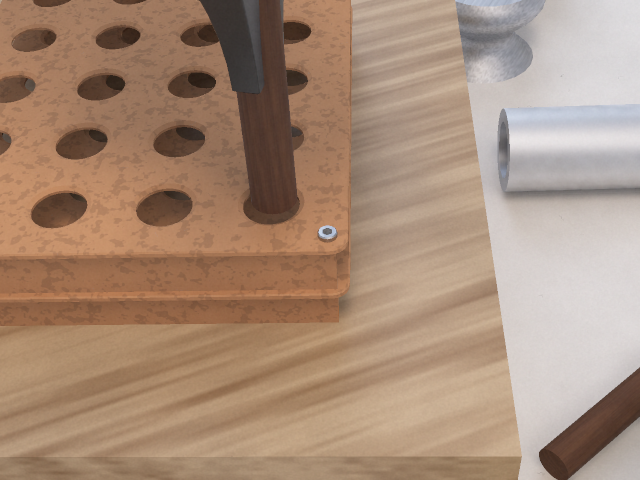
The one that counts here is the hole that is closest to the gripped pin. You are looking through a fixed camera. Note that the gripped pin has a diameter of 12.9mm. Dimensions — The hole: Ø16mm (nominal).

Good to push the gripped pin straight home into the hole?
Yes. It's lined up and straight, so slide it straight in.
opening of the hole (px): (271, 202)
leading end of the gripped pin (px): (274, 198)
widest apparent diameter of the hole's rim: 57 px
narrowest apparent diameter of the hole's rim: 38 px
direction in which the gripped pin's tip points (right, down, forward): [0.06, 0.72, 0.69]
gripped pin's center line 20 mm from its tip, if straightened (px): (267, 141)
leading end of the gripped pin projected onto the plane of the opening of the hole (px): (274, 203)
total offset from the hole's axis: 0.11 cm
